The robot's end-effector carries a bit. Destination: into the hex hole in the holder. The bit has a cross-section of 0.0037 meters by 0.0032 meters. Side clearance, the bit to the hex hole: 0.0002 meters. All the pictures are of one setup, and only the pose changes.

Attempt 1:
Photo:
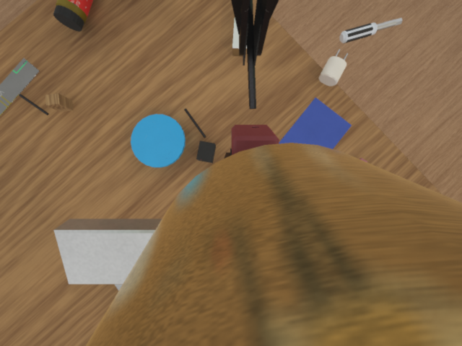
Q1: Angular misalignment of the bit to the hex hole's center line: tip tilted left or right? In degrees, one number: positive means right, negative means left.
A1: 5
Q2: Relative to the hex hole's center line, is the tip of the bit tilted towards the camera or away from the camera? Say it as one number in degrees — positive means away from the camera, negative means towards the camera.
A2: -9
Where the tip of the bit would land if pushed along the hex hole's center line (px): (252, 126)

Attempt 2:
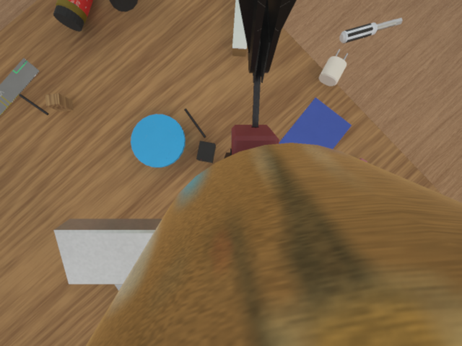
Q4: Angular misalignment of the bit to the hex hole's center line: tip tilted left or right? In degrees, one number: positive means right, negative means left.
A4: 0
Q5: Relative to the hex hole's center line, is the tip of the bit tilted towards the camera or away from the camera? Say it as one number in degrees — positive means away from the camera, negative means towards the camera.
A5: 0
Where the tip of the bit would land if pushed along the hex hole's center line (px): (255, 126)

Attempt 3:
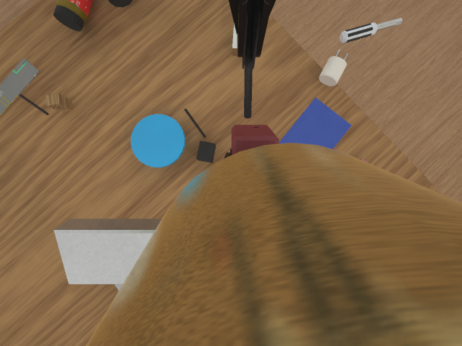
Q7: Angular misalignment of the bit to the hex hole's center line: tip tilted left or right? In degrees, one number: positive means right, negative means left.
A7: 1
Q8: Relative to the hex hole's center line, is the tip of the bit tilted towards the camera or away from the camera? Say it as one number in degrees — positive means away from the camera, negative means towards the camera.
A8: 7
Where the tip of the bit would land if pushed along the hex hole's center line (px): (247, 129)

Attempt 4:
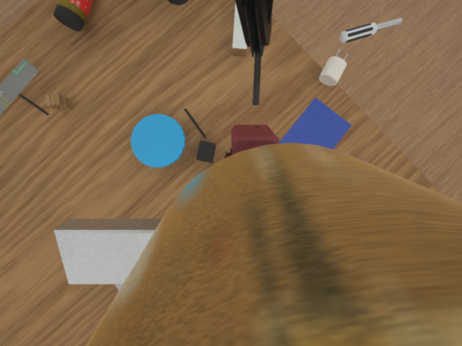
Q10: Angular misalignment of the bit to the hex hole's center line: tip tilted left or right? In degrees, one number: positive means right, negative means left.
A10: 0
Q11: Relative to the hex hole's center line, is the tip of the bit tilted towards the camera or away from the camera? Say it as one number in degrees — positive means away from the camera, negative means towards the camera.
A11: -3
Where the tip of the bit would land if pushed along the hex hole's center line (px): (254, 126)
